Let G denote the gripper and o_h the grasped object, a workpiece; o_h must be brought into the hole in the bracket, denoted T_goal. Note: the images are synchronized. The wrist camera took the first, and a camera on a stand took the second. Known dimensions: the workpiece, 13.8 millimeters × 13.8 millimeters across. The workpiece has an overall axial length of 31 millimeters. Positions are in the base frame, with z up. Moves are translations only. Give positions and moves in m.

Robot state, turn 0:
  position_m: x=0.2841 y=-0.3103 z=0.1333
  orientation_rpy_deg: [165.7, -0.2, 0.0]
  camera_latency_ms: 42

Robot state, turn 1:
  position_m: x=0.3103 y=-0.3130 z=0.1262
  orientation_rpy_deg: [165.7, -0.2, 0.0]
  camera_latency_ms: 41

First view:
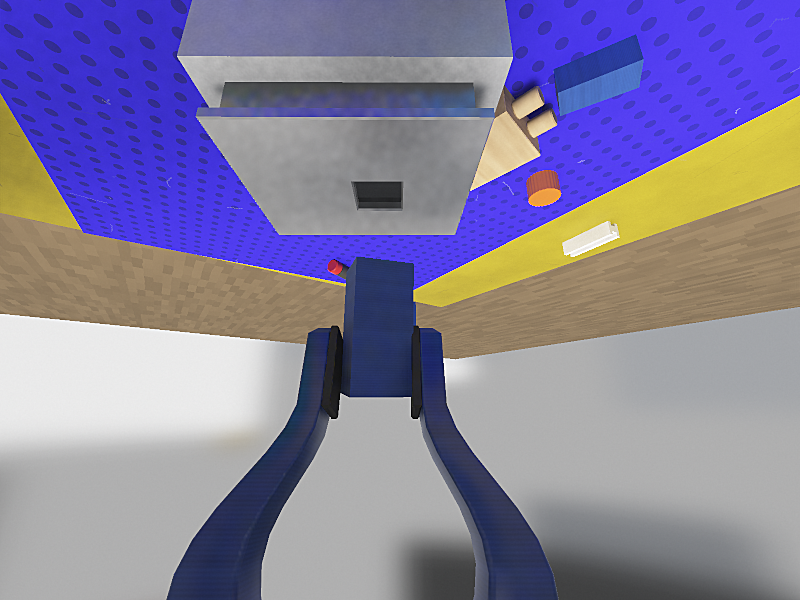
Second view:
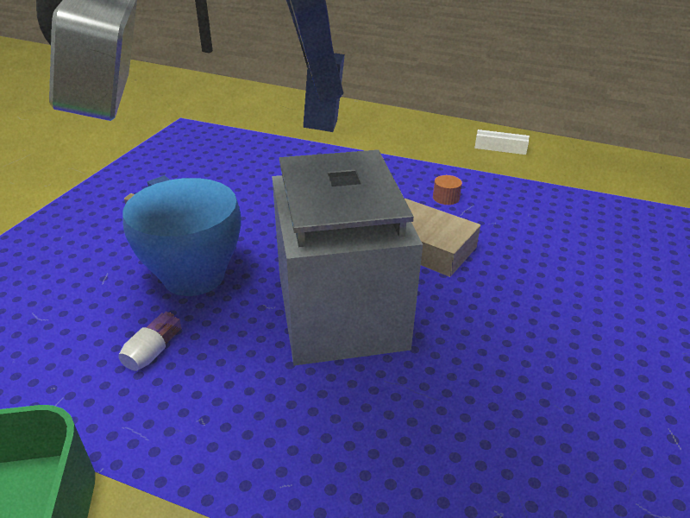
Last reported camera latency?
41 ms
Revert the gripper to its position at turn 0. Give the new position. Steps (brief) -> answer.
Now at x=0.3103 y=-0.3130 z=0.1262
Move by x=-0.0262 y=0.0027 z=0.0071
x: 0.3103 - 0.0262 = 0.2841
y: -0.3130 + 0.0027 = -0.3103
z: 0.1262 + 0.0071 = 0.1333
Final answer: x=0.2841 y=-0.3103 z=0.1333
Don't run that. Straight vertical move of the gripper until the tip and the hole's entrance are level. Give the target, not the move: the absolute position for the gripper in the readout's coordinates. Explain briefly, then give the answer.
Now at x=0.3103 y=-0.3130 z=0.1262
Move by x=0.0000 y=0.0000 z=-0.0286
x: 0.3103 + 0.0000 = 0.3103
y: -0.3130 + 0.0000 = -0.3130
z: 0.1262 - 0.0286 = 0.0976
Final answer: x=0.3103 y=-0.3130 z=0.0976
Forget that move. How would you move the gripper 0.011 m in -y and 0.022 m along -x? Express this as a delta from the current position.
x=-0.0220 y=-0.0110 z=0.0000
